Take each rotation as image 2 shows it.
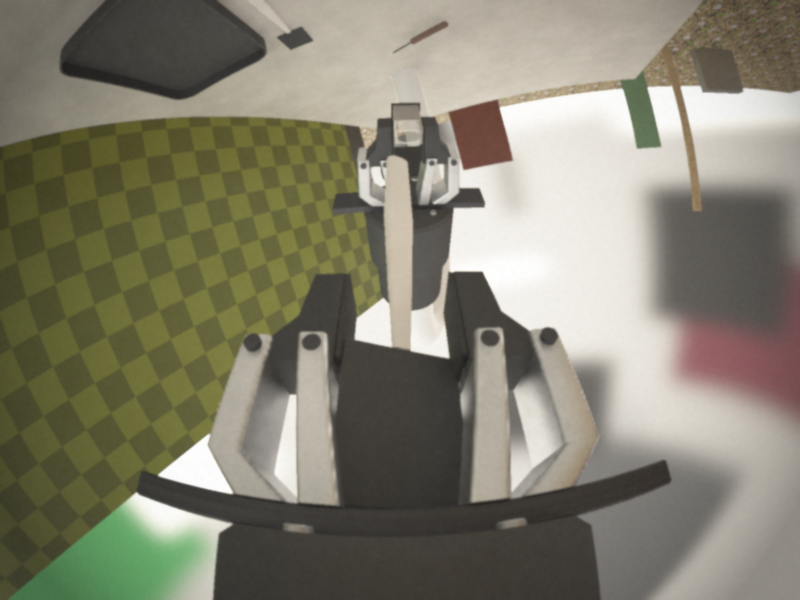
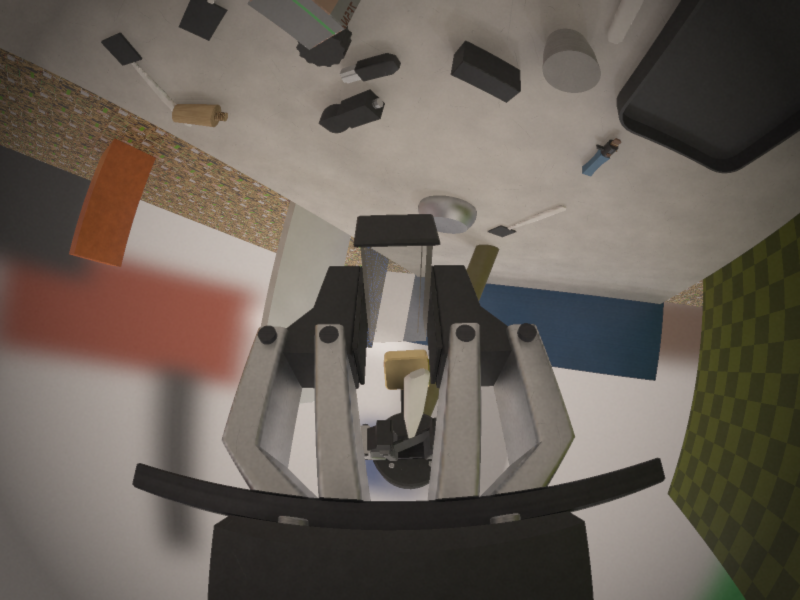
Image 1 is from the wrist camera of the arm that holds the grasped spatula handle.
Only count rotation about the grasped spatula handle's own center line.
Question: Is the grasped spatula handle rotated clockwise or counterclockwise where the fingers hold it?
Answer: counterclockwise

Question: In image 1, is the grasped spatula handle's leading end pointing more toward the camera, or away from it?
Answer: away

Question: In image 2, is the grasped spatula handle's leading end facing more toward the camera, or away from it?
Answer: toward
